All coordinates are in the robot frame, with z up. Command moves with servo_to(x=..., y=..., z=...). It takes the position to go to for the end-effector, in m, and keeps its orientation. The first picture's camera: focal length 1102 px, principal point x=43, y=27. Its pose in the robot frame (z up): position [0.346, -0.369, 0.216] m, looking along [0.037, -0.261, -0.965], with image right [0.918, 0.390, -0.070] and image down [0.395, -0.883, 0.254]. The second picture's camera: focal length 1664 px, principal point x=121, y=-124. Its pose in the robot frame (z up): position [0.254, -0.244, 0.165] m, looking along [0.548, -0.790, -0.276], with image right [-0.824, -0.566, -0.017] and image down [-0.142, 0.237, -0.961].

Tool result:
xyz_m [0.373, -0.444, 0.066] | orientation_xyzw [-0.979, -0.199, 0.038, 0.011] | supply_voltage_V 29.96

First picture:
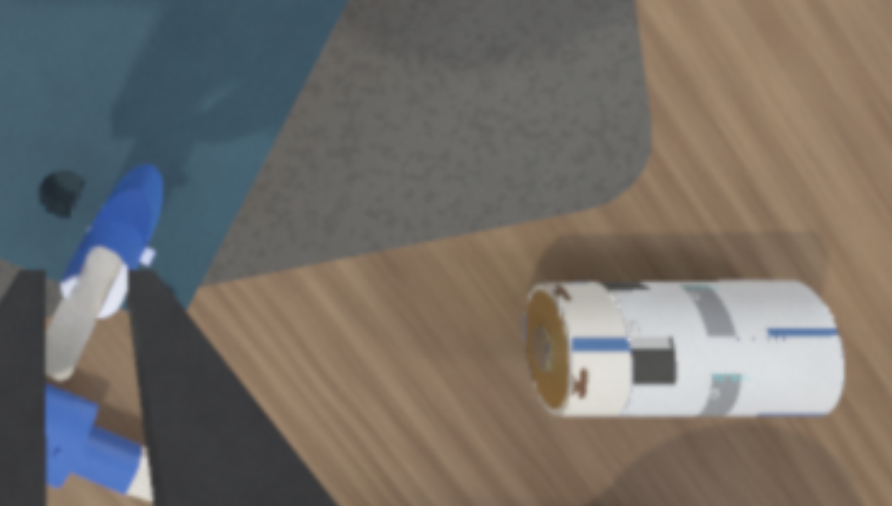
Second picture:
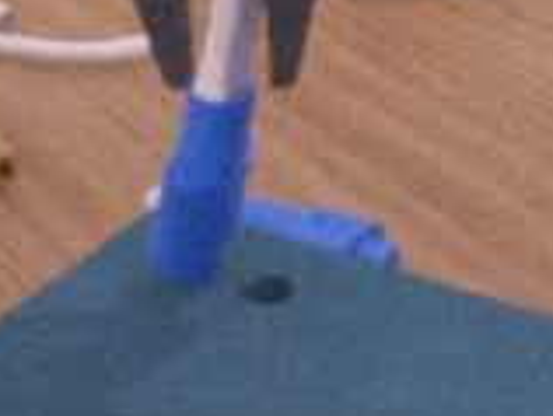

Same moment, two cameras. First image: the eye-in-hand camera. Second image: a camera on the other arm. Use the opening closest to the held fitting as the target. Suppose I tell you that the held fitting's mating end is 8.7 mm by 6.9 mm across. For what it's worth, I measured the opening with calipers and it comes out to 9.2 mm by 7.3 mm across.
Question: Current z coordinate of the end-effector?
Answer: 0.066 m
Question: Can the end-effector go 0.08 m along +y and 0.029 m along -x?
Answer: servo_to(x=0.344, y=-0.364, z=0.066)
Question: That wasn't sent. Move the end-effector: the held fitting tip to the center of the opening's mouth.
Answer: servo_to(x=0.361, y=-0.447, z=0.065)
